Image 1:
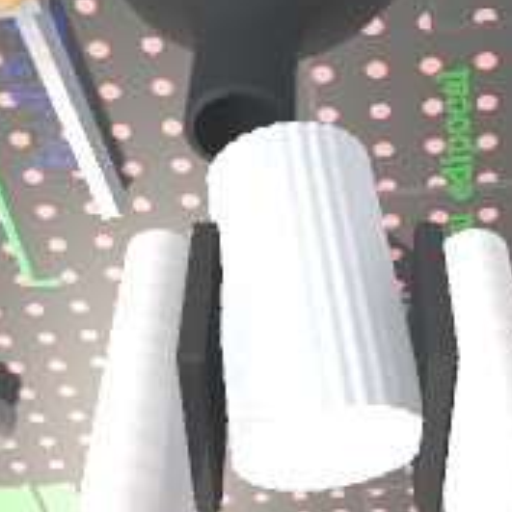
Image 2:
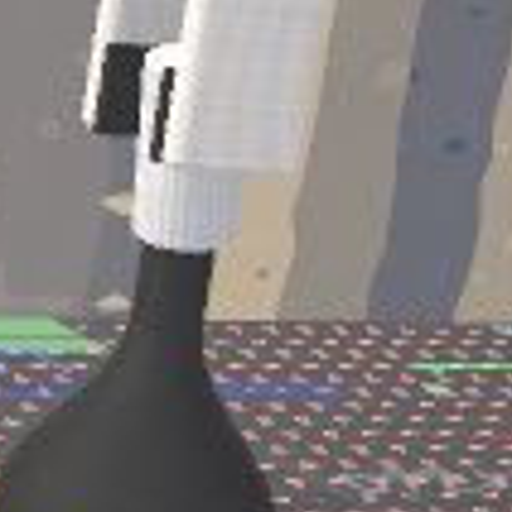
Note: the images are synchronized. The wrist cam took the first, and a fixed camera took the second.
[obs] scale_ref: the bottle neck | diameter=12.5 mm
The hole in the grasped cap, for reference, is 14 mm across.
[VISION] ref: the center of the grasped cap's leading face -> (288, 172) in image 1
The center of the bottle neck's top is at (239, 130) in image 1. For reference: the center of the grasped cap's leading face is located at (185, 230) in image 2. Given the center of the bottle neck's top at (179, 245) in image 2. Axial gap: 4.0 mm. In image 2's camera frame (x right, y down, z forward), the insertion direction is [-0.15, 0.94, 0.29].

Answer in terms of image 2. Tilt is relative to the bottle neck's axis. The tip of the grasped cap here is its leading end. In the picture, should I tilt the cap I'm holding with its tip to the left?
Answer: Yes

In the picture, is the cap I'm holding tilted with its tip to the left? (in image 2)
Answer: No

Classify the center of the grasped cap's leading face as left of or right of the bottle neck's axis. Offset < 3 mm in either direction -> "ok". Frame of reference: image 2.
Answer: ok

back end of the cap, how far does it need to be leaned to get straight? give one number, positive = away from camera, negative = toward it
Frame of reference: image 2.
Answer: +12°

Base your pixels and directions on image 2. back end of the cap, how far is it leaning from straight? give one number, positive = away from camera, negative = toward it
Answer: -12°

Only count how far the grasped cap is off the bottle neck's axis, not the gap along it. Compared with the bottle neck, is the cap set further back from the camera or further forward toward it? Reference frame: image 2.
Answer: Further forward

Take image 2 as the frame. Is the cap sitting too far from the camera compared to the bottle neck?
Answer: No
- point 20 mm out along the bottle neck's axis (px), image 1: (227, 274)
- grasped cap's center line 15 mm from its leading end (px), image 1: (308, 297)
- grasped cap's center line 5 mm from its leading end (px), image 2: (187, 202)
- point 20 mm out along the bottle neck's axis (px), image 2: (198, 130)
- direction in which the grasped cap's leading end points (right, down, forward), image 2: [-0.06, 0.87, 0.48]
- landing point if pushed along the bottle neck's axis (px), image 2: (181, 253)
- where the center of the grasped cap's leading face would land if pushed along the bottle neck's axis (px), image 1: (289, 147)

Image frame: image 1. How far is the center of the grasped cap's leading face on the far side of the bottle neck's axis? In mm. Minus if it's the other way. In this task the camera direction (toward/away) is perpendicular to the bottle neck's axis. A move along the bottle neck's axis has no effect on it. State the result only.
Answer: +2.1

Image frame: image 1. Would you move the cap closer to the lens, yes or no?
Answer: Yes
